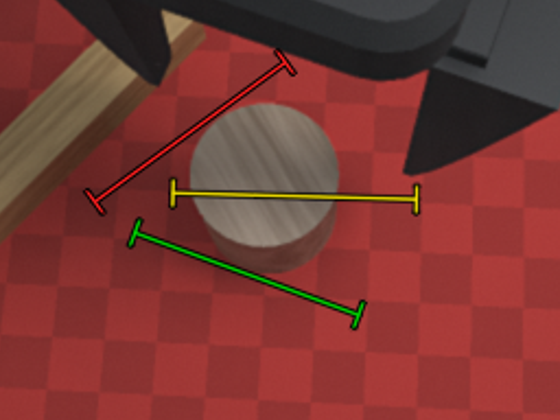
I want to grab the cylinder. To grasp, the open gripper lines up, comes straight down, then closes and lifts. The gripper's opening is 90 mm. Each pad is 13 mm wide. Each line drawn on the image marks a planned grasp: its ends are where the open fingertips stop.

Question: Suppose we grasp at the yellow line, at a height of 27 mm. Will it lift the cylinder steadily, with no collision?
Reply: Yes.
